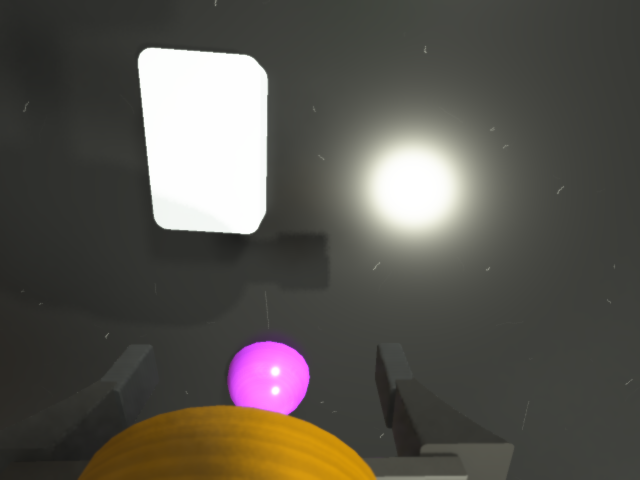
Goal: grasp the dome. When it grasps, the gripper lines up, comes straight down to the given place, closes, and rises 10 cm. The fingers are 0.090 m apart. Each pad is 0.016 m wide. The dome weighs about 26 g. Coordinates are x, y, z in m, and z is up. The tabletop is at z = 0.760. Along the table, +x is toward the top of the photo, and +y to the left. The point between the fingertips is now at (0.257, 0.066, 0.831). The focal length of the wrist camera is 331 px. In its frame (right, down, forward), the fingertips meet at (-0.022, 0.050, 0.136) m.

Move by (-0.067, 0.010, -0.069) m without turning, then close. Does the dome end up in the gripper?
Yes

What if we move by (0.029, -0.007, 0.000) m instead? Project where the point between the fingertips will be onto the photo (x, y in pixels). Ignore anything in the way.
(281, 301)

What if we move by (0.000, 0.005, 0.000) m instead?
(254, 362)

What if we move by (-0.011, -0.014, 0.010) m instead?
(301, 402)

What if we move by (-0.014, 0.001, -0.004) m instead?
(266, 383)

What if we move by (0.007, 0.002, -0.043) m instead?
(273, 296)

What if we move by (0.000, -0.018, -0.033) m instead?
(312, 317)
